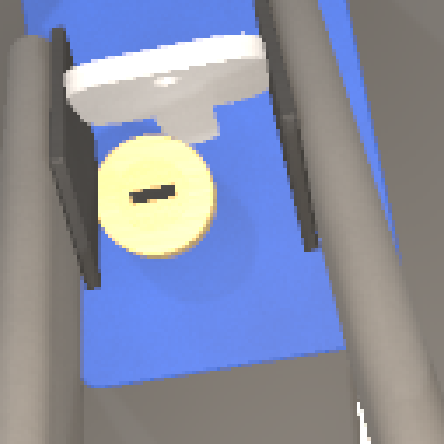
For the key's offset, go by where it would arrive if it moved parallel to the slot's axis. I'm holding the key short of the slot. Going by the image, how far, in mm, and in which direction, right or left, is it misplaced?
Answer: 12.5 mm, right

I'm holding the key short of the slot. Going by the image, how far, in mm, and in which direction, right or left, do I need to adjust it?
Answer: 12.5 mm, left

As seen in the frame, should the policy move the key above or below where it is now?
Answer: Below

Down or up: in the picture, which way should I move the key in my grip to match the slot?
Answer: down

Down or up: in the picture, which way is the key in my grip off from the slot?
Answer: up
